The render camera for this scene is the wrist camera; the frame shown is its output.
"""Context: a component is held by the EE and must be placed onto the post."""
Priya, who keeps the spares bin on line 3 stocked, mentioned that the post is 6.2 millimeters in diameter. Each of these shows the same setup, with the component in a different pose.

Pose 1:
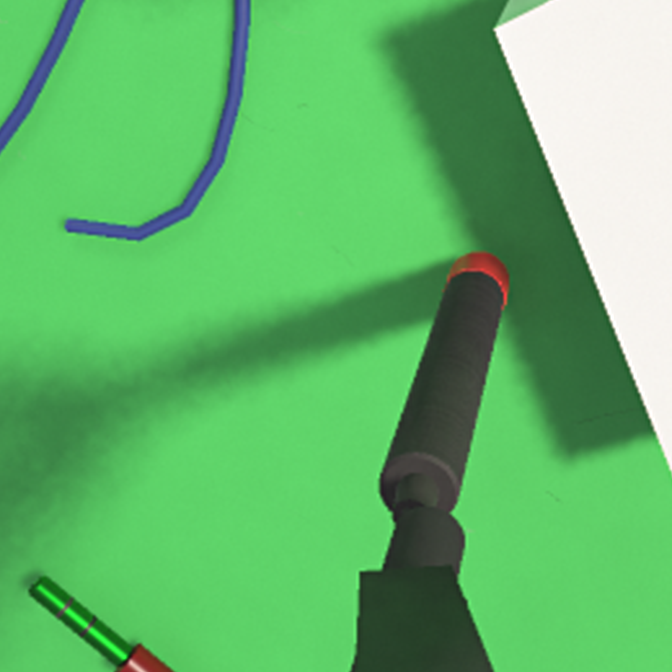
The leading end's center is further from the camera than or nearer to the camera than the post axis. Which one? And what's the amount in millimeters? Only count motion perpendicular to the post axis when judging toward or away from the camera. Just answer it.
0.8 mm nearer
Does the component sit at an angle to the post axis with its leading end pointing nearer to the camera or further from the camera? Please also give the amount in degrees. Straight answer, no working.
0°
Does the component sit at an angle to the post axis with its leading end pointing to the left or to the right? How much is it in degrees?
0°
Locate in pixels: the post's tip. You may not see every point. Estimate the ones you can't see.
(405, 534)
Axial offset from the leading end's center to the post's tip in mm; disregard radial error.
0.1 mm

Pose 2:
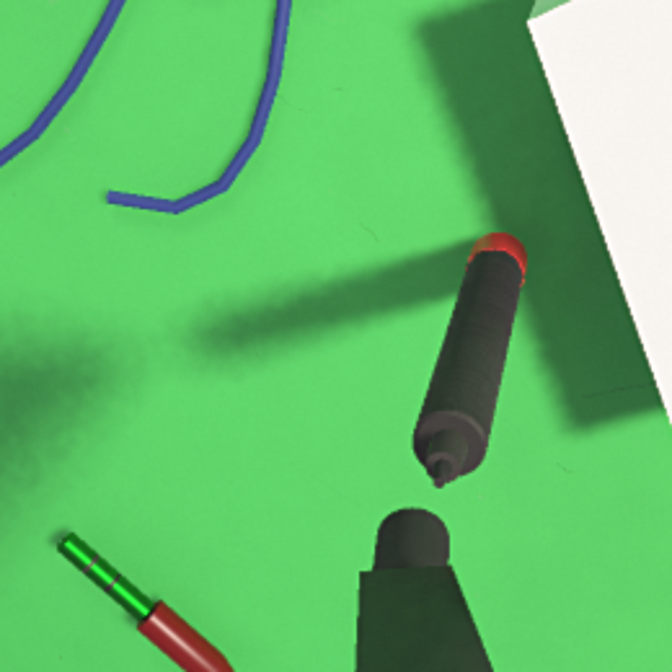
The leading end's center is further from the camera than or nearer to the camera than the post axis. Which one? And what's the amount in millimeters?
1.2 mm nearer
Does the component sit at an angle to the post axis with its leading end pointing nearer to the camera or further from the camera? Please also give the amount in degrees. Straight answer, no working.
2° further
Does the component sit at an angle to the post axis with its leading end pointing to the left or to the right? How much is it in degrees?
6° left
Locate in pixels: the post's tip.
(438, 483)
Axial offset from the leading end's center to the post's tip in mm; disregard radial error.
18.3 mm
